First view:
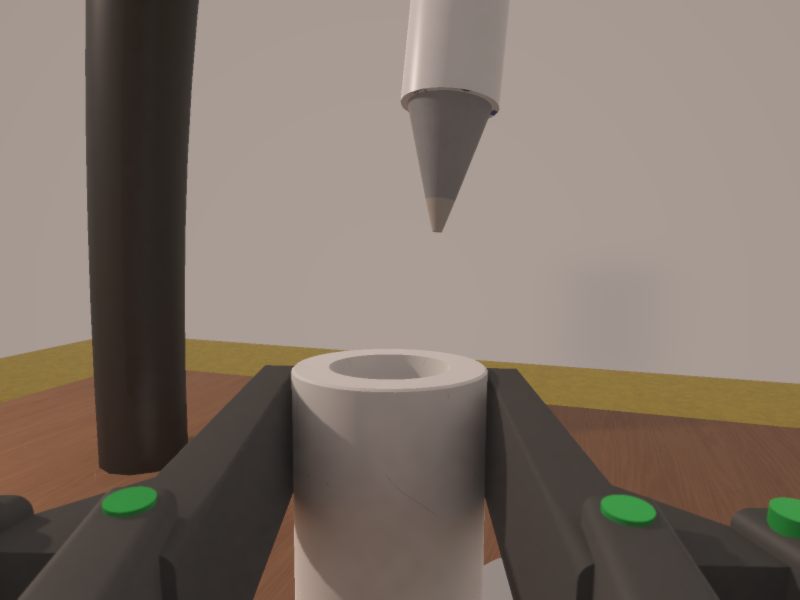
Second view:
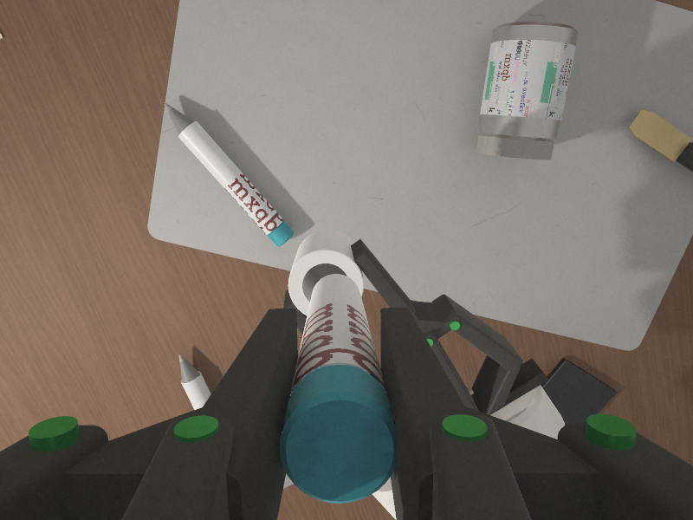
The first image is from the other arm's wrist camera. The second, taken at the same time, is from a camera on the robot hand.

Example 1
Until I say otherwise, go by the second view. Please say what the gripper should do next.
Tilt the held marker's tail end 8.2° away from the camera, pivoting on its leading end. Move the held marker 4 mm left and 8 mm away from the camera. Then push it straight in.
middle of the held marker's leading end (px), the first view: (437, 231)
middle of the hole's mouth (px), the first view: (389, 365)
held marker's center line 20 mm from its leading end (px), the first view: (448, 121)
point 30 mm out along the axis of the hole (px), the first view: (390, 195)
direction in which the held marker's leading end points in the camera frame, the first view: [-0.10, 1.00, 0.00]
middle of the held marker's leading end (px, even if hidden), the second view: (335, 286)
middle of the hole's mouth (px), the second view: (325, 286)
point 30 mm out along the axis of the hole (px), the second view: (323, 310)
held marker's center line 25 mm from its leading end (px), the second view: (336, 299)
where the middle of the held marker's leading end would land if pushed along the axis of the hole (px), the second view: (336, 269)
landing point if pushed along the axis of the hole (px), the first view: (435, 361)
